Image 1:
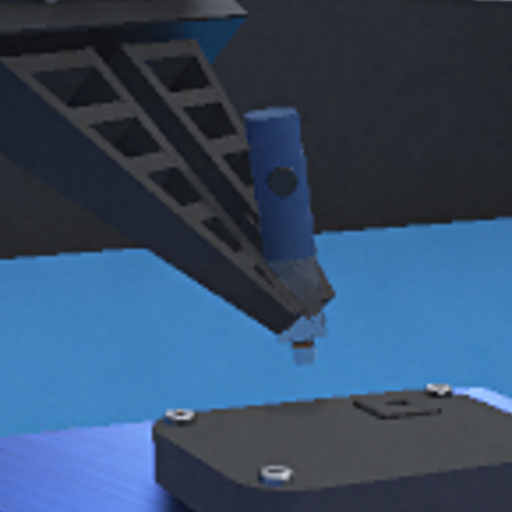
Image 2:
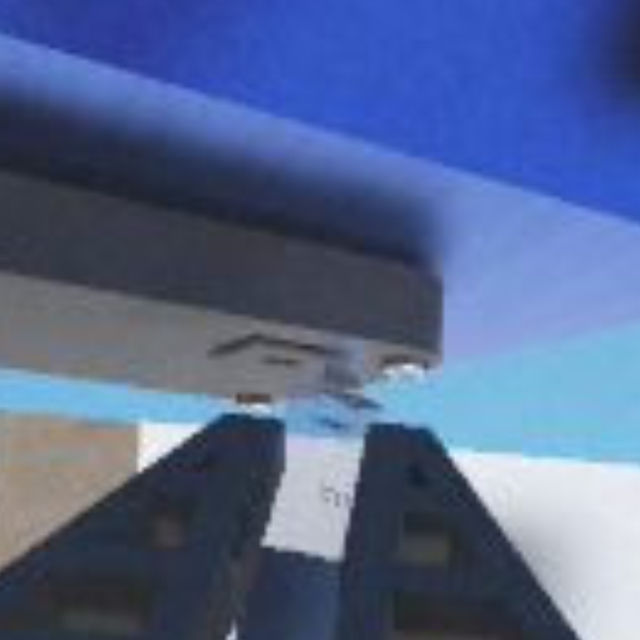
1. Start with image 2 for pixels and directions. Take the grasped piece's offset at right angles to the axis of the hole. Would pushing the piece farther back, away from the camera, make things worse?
No
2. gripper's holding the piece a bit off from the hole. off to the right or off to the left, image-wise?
to the right
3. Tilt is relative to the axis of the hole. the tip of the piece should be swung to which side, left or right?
left
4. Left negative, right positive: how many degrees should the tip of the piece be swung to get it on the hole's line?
-9.1°
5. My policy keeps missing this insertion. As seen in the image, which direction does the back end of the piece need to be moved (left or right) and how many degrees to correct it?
Right, 9.1 degrees
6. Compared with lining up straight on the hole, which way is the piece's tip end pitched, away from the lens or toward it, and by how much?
Away from the lens, 4.5°
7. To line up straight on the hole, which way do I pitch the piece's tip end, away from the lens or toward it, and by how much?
Toward the lens, 4.5°
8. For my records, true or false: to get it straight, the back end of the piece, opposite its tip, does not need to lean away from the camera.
False
